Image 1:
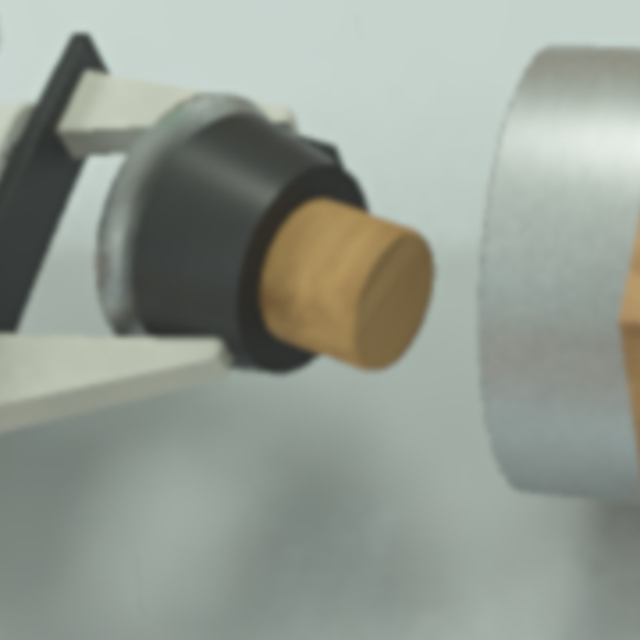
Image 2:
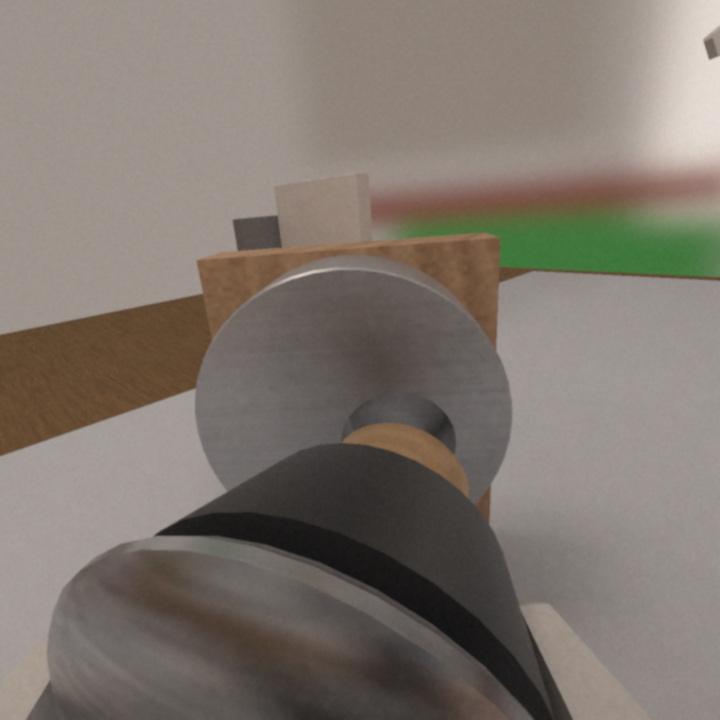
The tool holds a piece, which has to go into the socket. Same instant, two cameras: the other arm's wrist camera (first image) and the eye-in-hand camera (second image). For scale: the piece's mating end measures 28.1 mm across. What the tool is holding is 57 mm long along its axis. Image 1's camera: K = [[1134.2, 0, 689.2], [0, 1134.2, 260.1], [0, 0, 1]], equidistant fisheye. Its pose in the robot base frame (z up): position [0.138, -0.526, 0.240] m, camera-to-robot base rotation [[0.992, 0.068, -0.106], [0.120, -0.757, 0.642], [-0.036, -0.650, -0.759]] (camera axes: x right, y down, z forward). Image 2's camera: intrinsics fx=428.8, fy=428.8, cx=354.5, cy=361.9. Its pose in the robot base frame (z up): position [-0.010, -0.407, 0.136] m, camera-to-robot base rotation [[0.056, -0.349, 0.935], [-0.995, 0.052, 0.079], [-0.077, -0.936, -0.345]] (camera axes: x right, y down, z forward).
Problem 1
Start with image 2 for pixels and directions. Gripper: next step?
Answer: Swing the piece's tail end 16 degrees right, pivoting on its tip. Move the piece 6.9 mm farther from the camera. Then slide it straight in.
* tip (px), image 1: (396, 302)
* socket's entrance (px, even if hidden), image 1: (533, 338)
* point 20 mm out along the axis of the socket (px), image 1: (430, 329)
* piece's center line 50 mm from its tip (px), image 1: (200, 231)
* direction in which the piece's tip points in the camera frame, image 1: [0.92, 0.27, -0.27]
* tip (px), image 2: (398, 481)
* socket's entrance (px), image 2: (398, 444)
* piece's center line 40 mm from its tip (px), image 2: (321, 677)
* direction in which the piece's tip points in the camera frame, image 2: [0.32, -0.35, 0.88]
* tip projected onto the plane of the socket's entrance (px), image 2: (394, 421)
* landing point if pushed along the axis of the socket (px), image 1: (528, 313)
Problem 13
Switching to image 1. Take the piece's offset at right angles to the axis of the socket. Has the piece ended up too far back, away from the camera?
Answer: No
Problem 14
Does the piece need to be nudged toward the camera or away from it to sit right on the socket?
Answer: Away from it
